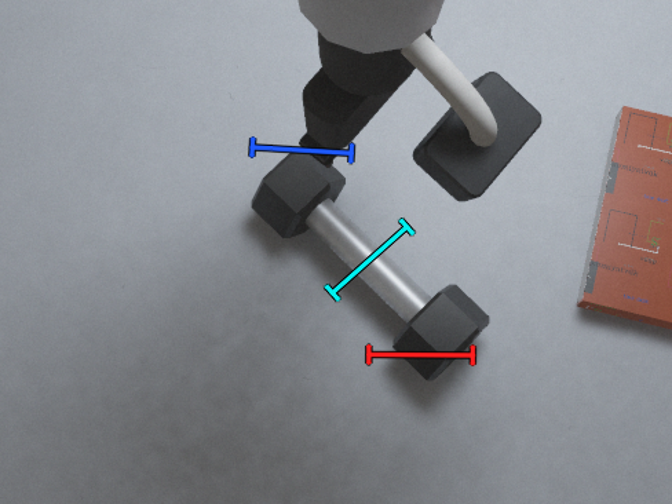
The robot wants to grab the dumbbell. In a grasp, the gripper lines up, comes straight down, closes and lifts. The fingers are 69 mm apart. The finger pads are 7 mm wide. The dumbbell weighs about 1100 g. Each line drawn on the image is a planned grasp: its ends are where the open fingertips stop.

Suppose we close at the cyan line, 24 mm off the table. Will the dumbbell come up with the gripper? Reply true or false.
true
